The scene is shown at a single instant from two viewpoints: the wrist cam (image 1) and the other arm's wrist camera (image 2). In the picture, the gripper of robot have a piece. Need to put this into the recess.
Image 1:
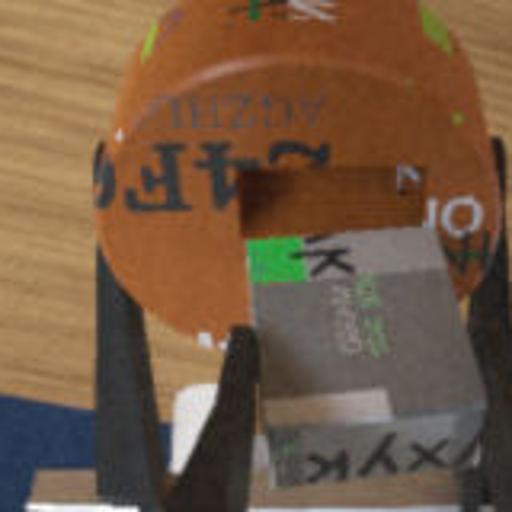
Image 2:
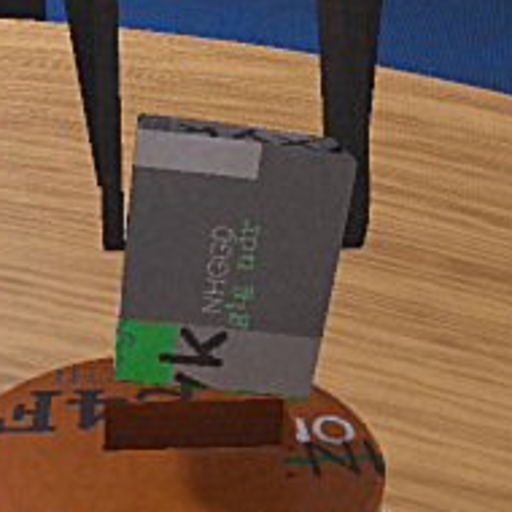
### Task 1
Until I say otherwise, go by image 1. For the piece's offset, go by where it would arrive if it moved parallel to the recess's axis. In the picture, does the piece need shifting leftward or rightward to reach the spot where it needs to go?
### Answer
It needs shifting leftward.
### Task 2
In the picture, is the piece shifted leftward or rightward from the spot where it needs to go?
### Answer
It's shifted rightward.
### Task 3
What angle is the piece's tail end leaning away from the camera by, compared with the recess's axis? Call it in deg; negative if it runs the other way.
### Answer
0
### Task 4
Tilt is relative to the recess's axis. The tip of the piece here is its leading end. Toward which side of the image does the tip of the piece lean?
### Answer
Left
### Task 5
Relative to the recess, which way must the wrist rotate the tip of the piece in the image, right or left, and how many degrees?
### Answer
Right, 7 degrees
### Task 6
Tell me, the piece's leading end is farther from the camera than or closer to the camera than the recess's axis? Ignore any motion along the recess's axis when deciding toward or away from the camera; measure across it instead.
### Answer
farther
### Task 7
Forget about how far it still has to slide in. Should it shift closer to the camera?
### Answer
Yes
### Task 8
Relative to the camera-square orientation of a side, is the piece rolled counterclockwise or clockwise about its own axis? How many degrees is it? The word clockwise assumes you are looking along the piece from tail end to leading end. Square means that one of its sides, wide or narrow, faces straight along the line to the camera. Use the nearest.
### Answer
clockwise, 9°
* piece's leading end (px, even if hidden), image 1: (339, 263)
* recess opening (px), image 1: (331, 203)
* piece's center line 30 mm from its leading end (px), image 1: (377, 446)
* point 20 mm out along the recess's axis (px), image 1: (332, 310)
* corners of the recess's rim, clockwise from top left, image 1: (234, 168), (427, 166), (422, 237), (240, 239)
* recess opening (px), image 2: (198, 423)
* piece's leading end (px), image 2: (208, 371)
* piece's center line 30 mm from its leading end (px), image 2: (243, 138)
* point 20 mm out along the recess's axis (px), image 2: (199, 283)
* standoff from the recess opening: 9 mm
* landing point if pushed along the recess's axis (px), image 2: (207, 432)
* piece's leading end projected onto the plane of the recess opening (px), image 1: (338, 218)
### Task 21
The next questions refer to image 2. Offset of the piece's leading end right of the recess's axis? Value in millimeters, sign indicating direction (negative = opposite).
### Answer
1
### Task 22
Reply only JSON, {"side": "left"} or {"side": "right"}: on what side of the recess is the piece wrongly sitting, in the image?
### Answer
{"side": "right"}
